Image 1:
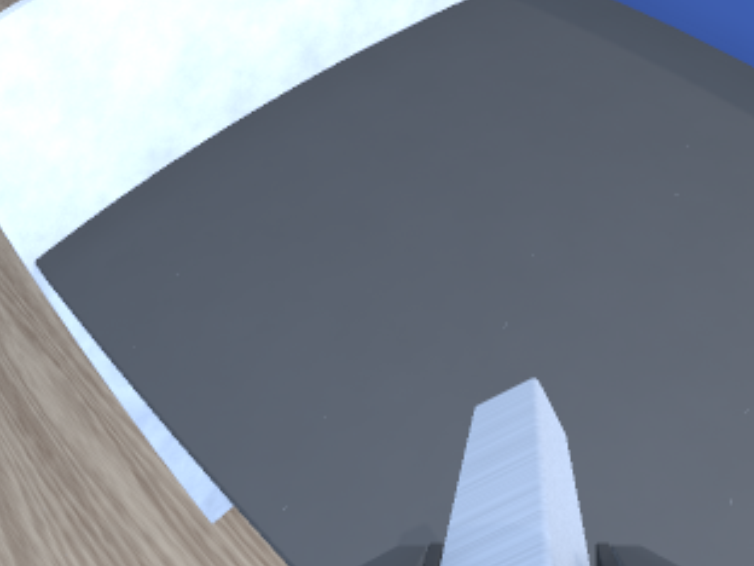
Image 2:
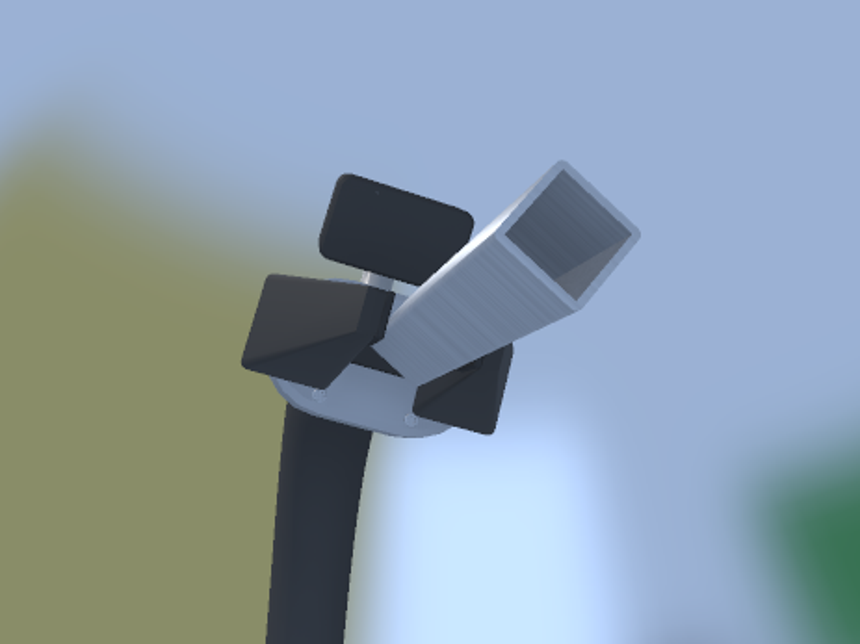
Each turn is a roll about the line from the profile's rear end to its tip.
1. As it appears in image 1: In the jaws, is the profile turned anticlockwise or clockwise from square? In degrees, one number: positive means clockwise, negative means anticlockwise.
-27
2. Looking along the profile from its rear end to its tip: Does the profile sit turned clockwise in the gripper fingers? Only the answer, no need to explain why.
No
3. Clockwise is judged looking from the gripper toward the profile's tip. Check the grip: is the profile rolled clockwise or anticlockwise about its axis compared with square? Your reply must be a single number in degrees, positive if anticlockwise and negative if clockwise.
+27
